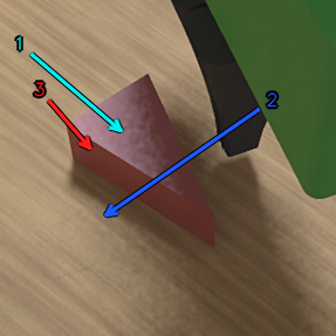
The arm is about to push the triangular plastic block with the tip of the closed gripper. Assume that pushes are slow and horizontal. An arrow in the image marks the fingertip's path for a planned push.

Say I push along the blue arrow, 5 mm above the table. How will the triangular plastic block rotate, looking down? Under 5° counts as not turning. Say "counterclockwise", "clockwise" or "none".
clockwise
